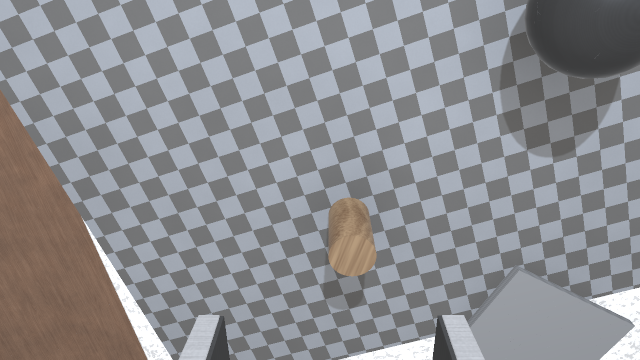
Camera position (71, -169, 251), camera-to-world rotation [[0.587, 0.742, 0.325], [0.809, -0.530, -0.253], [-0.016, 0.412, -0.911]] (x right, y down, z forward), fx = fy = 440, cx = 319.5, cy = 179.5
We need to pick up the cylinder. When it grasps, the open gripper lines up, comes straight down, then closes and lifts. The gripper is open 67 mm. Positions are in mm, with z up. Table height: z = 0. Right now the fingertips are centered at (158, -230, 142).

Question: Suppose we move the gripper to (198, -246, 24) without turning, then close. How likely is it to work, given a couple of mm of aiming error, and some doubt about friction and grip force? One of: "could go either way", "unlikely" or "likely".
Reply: likely
